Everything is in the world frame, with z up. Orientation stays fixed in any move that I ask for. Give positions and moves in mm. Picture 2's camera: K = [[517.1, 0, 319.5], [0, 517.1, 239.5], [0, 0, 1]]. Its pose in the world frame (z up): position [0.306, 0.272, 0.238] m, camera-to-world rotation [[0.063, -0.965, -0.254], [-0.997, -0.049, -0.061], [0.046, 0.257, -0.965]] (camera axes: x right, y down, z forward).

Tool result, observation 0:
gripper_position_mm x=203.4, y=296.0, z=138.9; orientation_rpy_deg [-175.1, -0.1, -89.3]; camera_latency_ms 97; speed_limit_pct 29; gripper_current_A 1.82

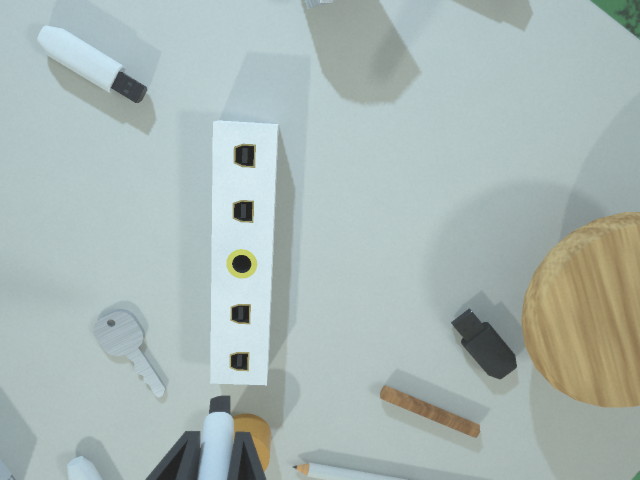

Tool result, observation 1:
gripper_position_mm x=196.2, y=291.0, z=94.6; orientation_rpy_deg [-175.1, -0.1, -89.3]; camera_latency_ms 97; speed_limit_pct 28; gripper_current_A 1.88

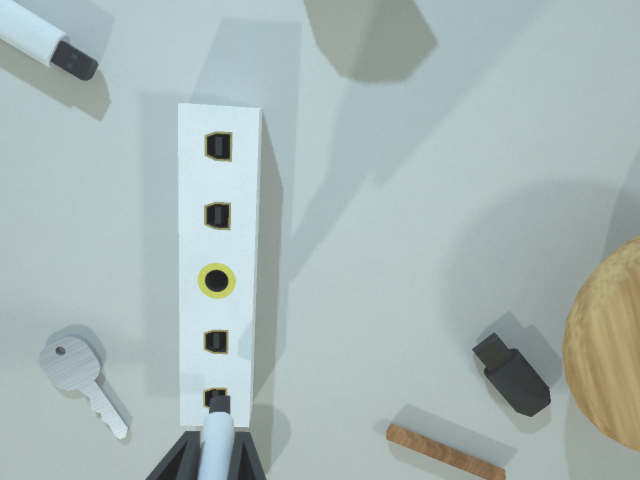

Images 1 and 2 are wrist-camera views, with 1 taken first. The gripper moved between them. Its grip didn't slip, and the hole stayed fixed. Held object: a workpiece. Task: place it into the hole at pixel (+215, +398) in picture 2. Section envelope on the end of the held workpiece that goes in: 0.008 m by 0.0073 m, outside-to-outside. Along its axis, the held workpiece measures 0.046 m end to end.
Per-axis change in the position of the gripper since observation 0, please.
x=-7.2, y=-5.0, z=-44.3
